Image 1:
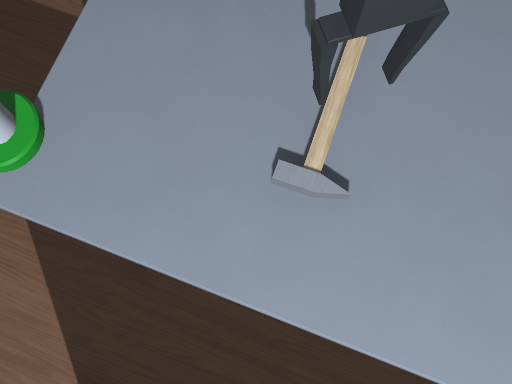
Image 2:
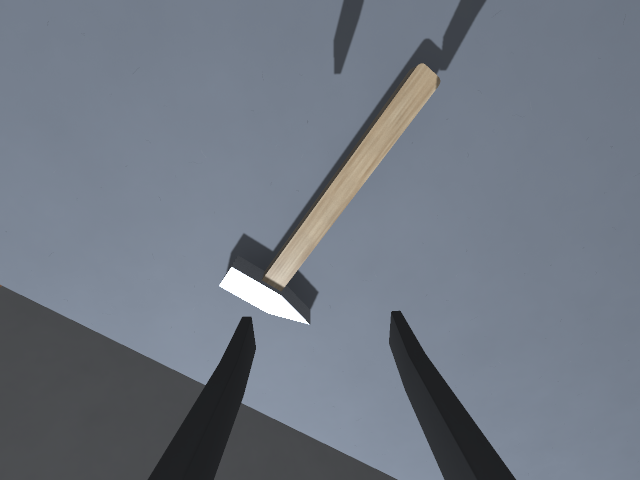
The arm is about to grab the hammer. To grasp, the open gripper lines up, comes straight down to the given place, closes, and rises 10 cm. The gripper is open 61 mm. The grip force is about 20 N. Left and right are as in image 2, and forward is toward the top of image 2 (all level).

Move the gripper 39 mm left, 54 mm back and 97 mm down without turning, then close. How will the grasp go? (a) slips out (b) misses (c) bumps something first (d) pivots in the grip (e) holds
b

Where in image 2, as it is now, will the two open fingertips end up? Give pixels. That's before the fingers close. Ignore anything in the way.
[235, 308] and [309, 305]
